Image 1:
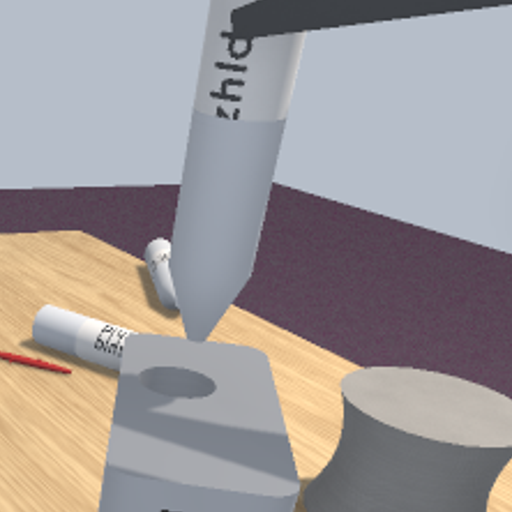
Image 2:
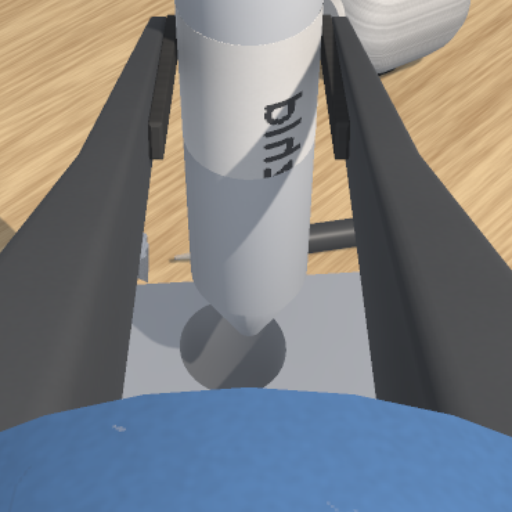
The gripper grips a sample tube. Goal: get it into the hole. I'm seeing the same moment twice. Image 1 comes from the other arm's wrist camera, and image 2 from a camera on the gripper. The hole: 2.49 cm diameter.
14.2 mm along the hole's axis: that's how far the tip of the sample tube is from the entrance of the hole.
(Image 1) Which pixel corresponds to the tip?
(196, 338)

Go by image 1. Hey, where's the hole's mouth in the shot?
(177, 381)

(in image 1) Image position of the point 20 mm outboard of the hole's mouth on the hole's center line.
(188, 320)

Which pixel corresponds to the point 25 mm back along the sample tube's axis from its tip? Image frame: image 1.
(211, 258)

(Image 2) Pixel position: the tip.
(249, 324)

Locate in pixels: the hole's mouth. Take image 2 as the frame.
(233, 345)

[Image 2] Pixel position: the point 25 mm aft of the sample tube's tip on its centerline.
(249, 256)

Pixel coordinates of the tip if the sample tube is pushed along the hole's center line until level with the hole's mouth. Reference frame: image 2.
(244, 358)

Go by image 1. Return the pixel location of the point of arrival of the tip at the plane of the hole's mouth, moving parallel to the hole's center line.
(187, 380)

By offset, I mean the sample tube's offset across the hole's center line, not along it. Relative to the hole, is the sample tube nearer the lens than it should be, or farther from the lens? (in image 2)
Nearer

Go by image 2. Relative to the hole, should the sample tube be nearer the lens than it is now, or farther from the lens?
Farther

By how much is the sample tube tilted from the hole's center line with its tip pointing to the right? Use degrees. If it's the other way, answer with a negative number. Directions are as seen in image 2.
4

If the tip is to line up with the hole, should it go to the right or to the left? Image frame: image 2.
Left

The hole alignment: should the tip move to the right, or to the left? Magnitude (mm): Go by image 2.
Left, 3.0 mm

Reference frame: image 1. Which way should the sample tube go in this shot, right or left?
It should go left.

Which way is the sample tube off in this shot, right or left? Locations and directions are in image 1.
It's off to the right.

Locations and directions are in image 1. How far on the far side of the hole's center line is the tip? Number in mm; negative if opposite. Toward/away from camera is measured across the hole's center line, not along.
2.5

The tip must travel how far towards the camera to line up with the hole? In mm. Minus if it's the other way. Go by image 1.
2.5
